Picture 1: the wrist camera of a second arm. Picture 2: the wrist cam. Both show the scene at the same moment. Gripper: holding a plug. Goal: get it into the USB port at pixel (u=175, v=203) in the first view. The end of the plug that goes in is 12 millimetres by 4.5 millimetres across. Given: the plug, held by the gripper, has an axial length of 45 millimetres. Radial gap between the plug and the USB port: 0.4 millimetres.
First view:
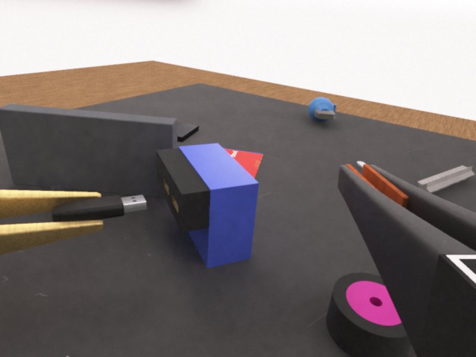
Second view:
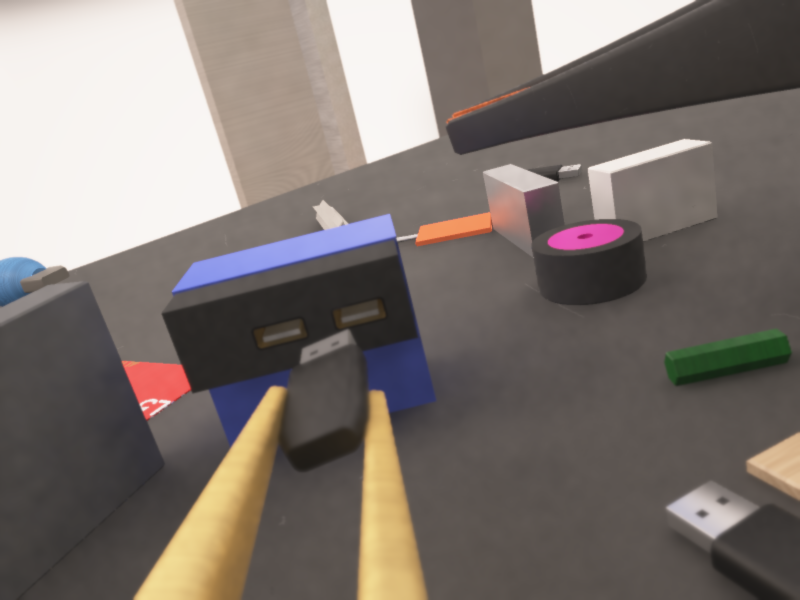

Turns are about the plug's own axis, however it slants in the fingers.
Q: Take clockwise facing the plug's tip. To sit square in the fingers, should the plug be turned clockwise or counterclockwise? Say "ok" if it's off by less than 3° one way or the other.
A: Counterclockwise
